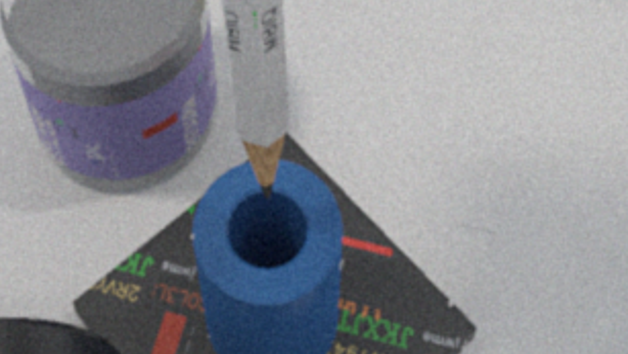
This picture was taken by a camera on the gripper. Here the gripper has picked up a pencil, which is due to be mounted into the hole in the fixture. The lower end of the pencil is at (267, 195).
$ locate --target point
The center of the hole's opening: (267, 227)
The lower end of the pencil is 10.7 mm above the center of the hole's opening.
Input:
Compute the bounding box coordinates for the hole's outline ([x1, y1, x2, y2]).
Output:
[227, 189, 307, 267]
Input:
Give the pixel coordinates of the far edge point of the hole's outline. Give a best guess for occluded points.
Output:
(265, 189)
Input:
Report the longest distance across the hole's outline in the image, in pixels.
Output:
79 px
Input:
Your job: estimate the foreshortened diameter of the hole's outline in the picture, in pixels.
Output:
77 px
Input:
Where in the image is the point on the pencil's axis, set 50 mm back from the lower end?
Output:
(253, 16)
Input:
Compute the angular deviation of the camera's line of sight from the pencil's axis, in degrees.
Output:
33 degrees
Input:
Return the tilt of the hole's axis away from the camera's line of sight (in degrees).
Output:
24 degrees
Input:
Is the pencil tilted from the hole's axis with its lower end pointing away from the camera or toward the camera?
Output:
toward
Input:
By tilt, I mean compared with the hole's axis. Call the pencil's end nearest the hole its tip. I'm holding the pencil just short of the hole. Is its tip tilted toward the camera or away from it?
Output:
Toward the camera.
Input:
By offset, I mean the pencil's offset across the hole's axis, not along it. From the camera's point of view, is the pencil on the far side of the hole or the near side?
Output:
The far side
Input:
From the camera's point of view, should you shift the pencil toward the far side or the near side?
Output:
The near side
